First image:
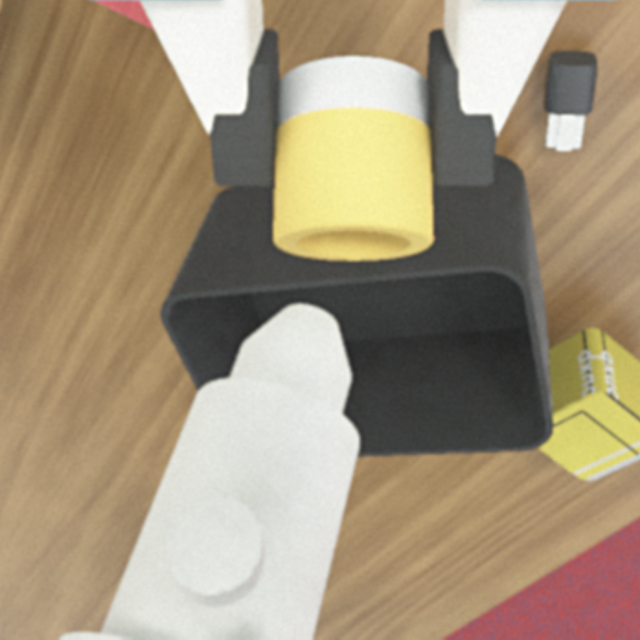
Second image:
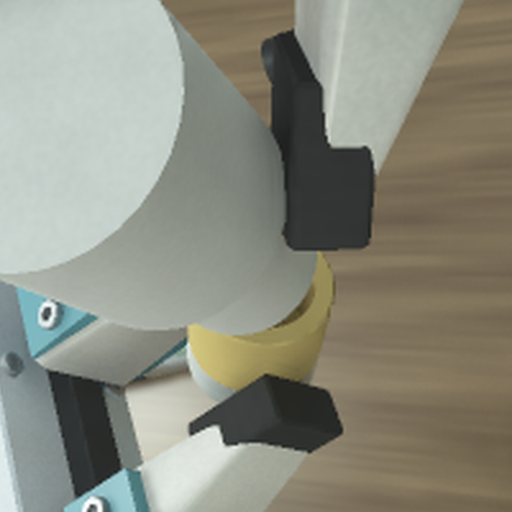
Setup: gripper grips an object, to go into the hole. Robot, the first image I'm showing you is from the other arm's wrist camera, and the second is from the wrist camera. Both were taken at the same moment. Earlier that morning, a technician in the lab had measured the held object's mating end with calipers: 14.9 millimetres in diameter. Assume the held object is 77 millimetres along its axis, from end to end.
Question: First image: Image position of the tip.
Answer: (309, 322)
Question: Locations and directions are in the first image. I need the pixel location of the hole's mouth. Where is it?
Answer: (353, 244)
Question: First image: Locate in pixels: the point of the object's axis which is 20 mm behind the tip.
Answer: (266, 457)
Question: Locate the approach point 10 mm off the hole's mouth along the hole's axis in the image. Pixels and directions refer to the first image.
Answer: (353, 313)
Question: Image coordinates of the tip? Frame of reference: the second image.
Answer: (270, 278)
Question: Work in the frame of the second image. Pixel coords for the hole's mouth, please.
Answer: (263, 282)
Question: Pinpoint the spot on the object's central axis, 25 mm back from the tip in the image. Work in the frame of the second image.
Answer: (217, 241)
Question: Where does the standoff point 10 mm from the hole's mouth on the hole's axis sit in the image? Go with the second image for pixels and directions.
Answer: (268, 247)
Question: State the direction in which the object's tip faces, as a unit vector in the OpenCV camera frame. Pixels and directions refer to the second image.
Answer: [0.36, 0.19, 0.91]
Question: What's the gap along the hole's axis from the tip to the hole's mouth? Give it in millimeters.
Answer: 11.4 mm
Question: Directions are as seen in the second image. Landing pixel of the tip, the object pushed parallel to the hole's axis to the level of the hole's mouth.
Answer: (264, 316)
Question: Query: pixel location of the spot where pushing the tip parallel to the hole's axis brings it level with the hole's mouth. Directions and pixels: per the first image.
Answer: (310, 241)
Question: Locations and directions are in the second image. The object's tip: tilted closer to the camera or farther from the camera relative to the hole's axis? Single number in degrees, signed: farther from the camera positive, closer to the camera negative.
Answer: 24
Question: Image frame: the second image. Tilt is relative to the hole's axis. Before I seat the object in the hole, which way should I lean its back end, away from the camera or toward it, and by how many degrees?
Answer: Away from the camera, by 24 degrees.
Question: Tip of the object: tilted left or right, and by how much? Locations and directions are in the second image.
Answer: Right by 17°
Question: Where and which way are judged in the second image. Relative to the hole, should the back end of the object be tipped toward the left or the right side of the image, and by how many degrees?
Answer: Toward the right side, 17 degrees
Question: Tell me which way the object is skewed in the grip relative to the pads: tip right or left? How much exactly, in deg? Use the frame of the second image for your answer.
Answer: 22° right
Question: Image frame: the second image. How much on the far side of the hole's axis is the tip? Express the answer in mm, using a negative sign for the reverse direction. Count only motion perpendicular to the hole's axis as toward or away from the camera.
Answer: -6.1
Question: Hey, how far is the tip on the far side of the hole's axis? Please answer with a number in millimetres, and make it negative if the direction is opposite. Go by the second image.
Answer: -6.1
